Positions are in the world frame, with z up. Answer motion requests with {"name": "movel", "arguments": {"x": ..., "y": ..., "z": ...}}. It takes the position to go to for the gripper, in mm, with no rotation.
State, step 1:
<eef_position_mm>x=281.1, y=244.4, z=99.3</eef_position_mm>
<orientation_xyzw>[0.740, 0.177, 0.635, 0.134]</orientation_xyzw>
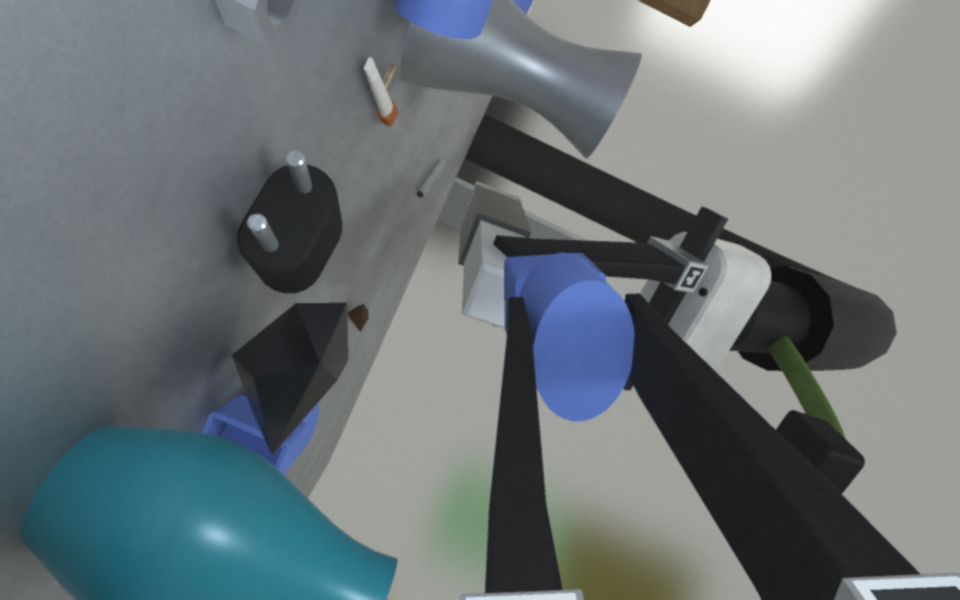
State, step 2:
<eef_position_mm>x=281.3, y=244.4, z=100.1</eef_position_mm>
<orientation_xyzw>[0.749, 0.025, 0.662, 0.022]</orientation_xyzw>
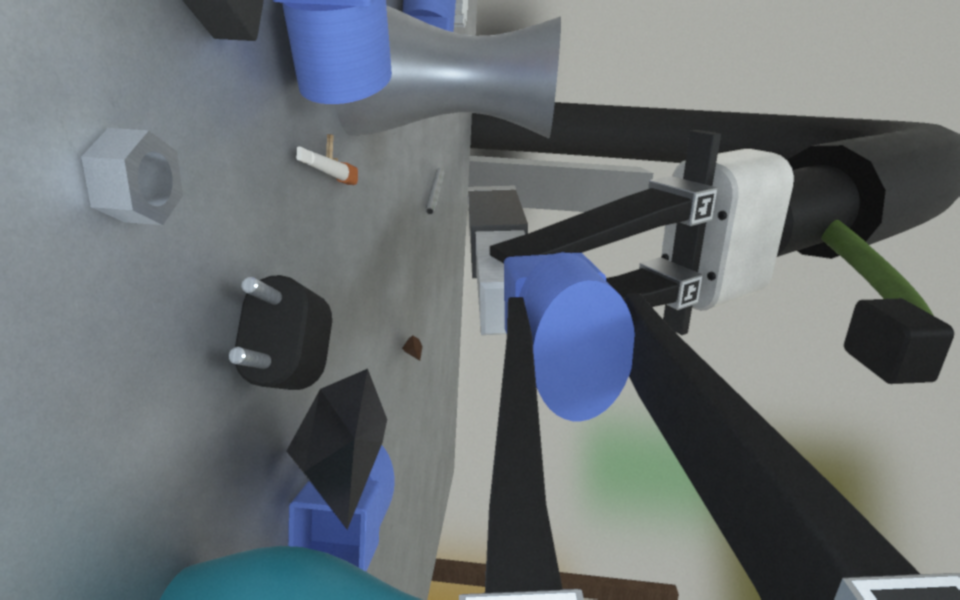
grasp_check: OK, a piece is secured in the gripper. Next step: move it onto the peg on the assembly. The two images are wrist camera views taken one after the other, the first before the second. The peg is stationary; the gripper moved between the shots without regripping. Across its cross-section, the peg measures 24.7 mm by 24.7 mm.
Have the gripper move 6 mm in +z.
{"name": "movel", "arguments": {"x": 281.3, "y": 244.4, "z": 106.1}}
